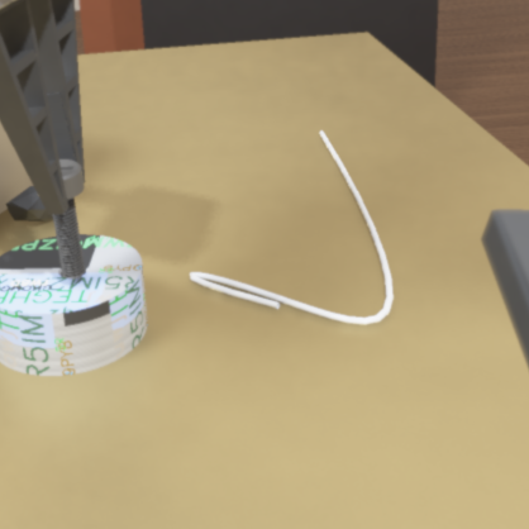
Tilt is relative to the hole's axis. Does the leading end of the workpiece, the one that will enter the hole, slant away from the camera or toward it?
away

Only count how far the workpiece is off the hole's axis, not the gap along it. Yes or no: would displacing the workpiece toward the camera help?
No

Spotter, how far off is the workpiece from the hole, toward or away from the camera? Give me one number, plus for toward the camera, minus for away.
+9 mm

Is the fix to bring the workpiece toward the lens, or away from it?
Away from the lens, 9 mm.
